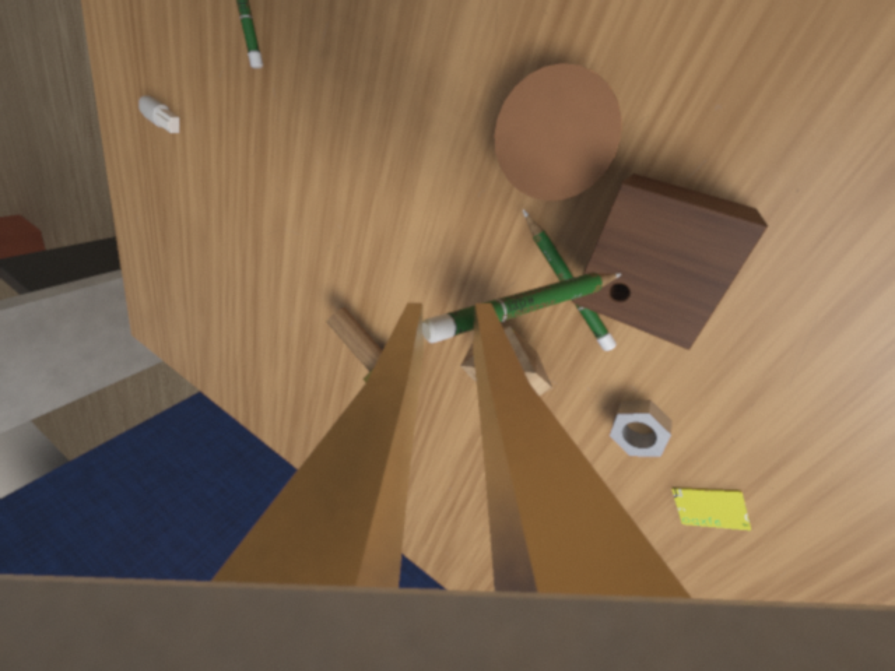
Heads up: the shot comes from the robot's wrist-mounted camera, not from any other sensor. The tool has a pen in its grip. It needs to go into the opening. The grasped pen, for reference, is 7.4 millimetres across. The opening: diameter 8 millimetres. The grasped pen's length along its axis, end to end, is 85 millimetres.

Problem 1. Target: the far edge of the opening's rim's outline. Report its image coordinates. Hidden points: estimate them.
(614, 300)

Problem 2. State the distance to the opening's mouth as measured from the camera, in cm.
19.2 cm

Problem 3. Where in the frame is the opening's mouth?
(619, 292)

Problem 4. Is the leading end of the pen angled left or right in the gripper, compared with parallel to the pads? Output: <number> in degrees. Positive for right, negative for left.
57

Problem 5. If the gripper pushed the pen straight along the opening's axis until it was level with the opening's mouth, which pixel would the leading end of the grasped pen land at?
(624, 265)

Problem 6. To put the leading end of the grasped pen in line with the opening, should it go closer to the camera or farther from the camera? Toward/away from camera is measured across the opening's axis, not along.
Farther

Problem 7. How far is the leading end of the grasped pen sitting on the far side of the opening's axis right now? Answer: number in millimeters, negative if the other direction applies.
-11.3

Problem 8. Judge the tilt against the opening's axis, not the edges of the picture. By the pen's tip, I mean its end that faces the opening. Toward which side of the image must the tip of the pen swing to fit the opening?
Left

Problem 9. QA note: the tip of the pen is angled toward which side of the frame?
Right

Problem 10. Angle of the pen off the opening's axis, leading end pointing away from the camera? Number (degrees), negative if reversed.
-10

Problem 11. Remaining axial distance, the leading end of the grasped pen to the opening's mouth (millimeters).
12.0 mm

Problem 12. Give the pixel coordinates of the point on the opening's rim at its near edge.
(623, 284)

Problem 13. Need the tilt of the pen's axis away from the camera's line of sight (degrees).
39

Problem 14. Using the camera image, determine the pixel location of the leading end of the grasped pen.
(620, 274)
